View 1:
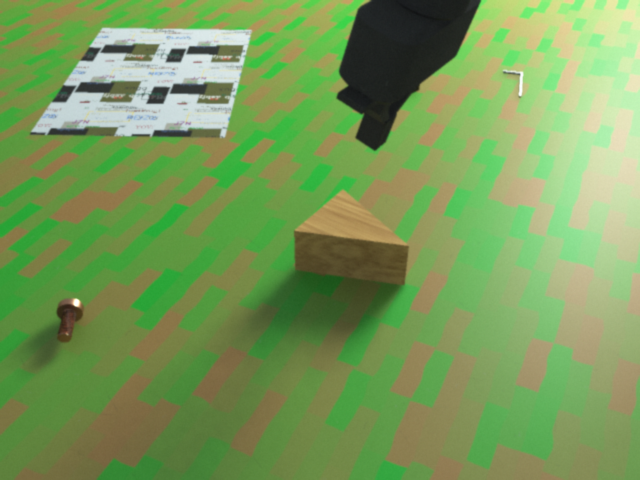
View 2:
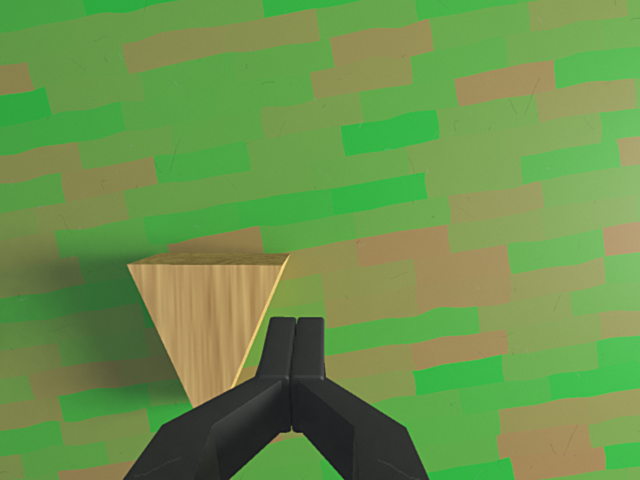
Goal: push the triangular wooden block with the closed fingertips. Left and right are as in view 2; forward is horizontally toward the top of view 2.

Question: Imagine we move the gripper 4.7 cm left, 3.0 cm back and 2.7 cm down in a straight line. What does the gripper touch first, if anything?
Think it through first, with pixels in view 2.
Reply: Path of the gripper's tip: (297, 341) to (189, 390)
Height above the table: 9.1 cm to 6.3 cm
Nothing is in the way.
Answer: Nothing
